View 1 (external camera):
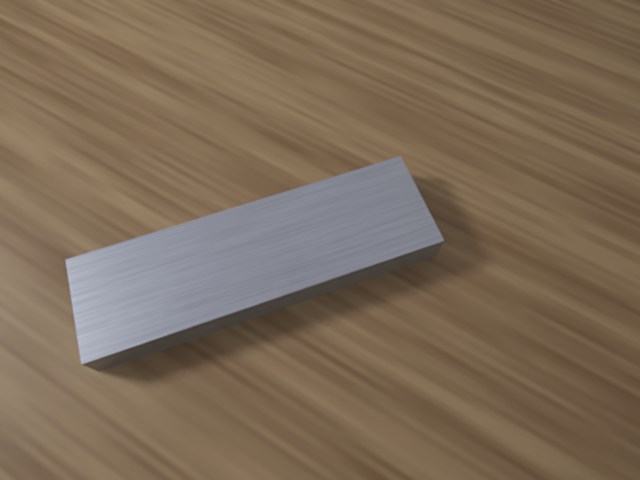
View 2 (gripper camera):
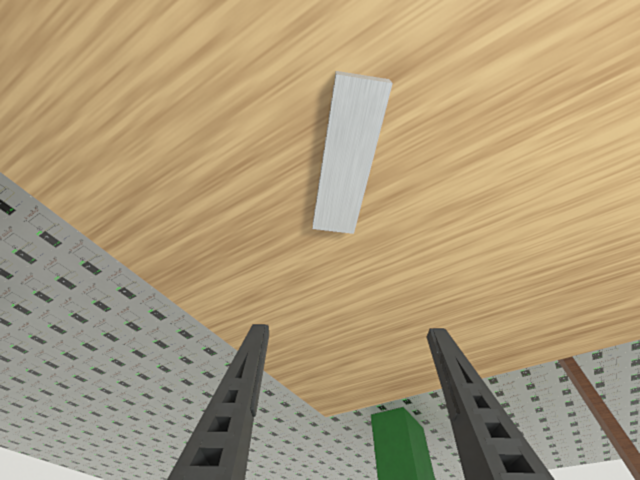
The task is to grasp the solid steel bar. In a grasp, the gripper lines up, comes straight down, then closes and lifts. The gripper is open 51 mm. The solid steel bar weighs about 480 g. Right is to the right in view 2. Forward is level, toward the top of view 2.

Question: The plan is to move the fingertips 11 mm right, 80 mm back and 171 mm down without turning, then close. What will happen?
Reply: A finger hits the solid steel bar on the way in.

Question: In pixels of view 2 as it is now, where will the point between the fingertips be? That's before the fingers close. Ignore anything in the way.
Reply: (344, 226)

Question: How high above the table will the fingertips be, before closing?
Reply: 6 mm
